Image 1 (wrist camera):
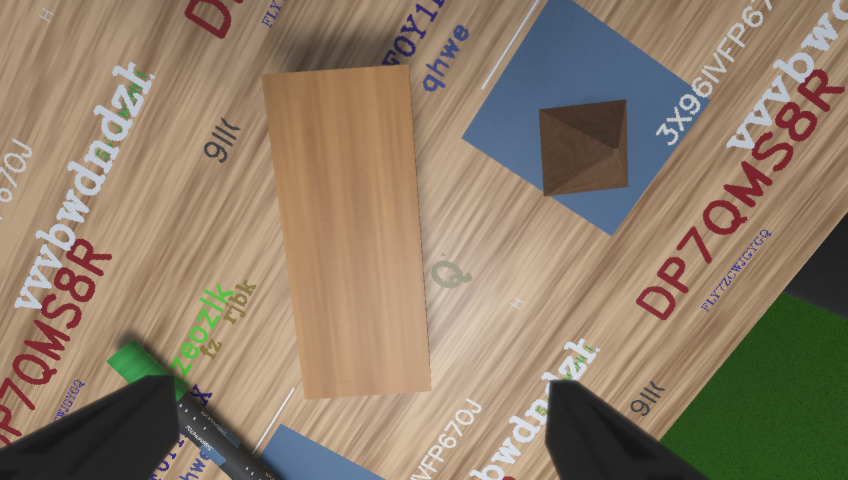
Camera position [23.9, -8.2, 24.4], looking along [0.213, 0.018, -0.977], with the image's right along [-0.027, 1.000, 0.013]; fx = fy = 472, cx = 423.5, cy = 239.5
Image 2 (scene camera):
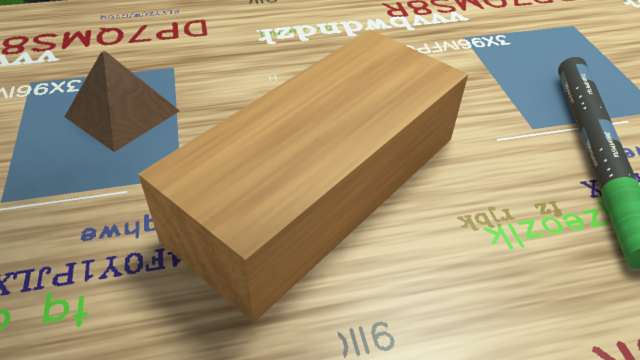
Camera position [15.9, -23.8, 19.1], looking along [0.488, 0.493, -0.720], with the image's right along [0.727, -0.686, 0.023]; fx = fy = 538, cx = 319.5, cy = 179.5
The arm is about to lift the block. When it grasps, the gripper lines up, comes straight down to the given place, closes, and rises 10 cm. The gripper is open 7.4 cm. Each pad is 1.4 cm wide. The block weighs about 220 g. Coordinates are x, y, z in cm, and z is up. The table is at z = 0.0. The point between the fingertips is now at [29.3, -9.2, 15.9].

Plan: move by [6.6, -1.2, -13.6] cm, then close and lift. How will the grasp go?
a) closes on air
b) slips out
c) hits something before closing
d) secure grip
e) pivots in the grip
d
